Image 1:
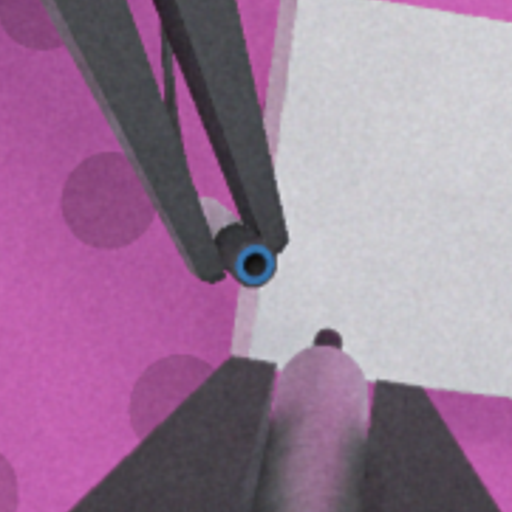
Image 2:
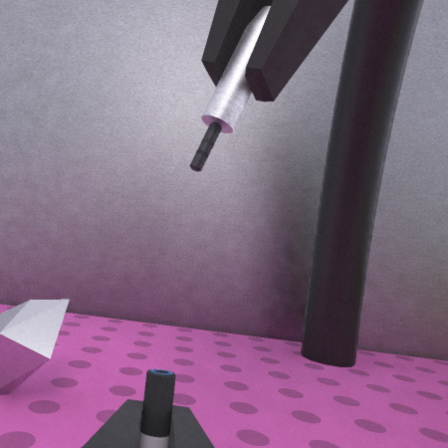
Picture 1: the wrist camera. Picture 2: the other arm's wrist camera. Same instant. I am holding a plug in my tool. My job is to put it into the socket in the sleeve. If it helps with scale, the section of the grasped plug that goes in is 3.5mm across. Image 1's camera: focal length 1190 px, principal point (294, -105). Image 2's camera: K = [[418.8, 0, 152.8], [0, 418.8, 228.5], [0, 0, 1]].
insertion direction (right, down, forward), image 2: [-0.11, 0.98, -0.15]

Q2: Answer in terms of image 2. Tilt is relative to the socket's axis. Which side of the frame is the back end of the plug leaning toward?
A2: Right

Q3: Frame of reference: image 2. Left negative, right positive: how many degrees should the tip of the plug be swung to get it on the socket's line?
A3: 20°
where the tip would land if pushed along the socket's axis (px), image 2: (173, 376)

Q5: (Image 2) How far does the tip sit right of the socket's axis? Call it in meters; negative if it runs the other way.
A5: +0.003

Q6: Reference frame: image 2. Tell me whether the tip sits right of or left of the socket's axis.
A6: right
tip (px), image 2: (194, 169)
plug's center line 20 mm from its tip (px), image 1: (319, 415)
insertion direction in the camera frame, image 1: [-0.27, 0.08, 0.96]
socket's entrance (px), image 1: (255, 264)
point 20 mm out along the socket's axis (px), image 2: (169, 295)
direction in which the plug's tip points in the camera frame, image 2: [-0.44, 0.89, -0.07]
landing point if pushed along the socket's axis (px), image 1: (227, 245)
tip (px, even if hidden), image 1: (328, 341)
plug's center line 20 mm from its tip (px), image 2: (226, 105)

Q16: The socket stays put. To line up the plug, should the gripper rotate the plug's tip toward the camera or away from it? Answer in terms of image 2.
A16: Rotate the tip 3° toward the camera.

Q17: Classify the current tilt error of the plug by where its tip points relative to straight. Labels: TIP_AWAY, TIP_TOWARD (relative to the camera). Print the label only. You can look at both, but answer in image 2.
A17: TIP_AWAY

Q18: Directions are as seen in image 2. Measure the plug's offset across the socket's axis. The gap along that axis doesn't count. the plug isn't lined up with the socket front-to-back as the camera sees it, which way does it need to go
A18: back, away from the camera
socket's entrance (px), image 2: (161, 371)
